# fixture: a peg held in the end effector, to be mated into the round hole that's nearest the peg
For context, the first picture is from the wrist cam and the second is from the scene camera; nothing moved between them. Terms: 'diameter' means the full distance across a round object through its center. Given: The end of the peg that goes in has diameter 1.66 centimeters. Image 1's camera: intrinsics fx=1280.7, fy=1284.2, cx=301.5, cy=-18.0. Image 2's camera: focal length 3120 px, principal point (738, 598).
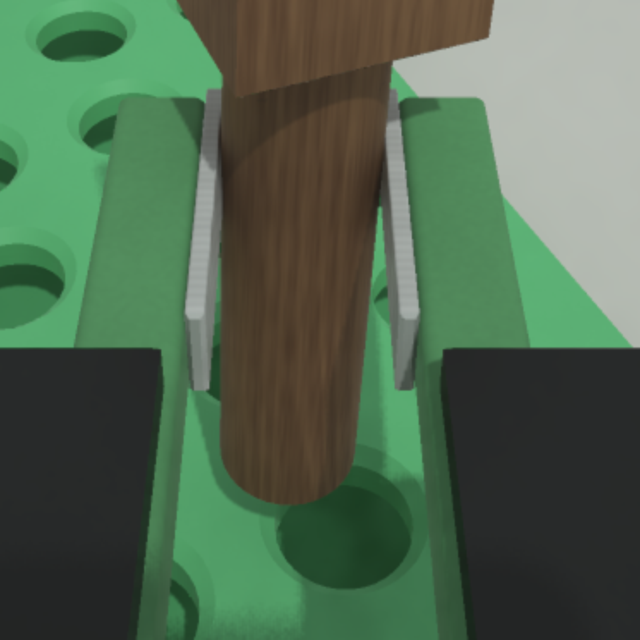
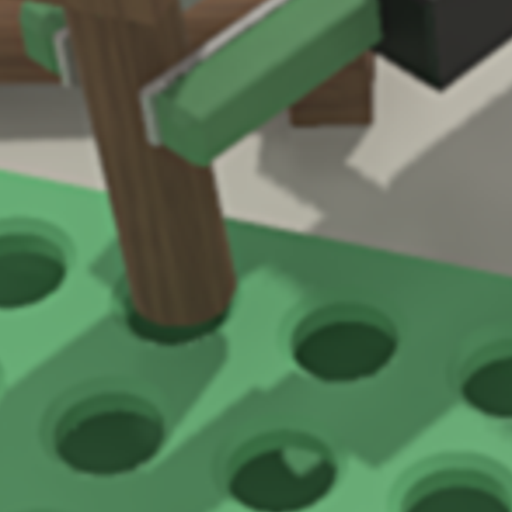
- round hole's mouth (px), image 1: (344, 514)
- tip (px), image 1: (287, 444)
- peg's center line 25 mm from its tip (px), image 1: (294, 302)
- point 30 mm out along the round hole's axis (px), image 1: (348, 351)
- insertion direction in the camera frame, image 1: [0.00, 0.83, 0.55]
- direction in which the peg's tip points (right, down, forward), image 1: [-0.04, 0.83, 0.55]
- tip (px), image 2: (184, 288)
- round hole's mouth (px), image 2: (175, 297)
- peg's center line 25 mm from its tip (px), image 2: (158, 172)
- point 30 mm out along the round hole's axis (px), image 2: (150, 164)
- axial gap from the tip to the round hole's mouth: 9.5 mm
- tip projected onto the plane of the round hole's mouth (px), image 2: (191, 329)
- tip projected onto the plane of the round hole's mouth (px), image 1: (288, 492)
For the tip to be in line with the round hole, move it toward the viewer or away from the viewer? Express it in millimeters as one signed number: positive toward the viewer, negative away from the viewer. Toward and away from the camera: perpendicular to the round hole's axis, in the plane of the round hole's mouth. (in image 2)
-7.5
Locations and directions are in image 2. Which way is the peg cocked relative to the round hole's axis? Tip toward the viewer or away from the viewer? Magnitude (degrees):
1.8 deg toward
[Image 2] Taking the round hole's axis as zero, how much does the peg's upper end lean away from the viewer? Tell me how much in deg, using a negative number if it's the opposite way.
1.8
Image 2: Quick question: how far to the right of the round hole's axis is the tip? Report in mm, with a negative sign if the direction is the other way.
1.6
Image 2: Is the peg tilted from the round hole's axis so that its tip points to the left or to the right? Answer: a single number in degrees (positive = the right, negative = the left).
1.3
